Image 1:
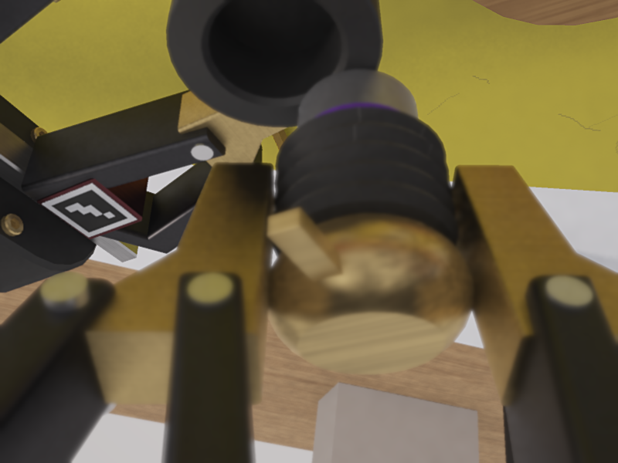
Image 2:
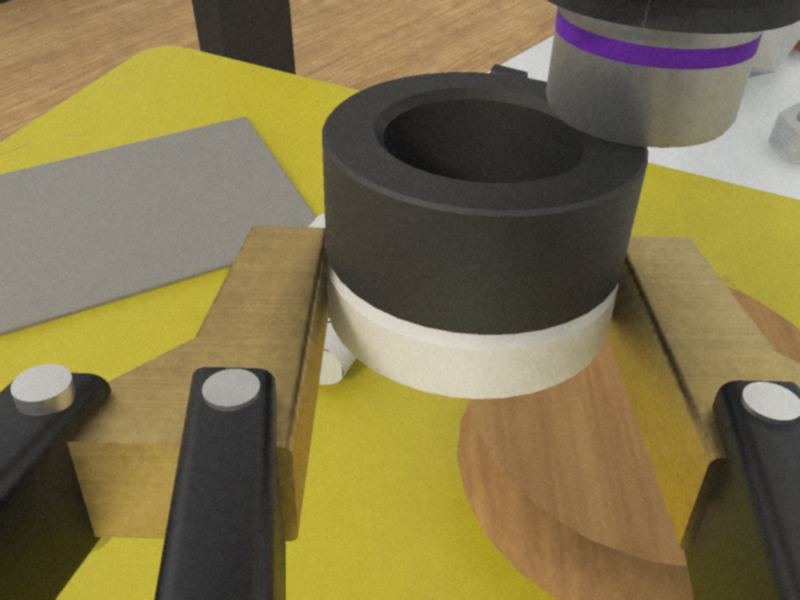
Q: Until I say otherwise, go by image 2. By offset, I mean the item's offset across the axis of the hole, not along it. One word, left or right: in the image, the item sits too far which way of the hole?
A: right
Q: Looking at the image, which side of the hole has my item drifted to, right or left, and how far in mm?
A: Right, 16 mm
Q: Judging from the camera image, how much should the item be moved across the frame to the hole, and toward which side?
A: 16 mm toward the left
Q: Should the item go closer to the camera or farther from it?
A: Closer
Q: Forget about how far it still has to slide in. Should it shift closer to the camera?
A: Yes
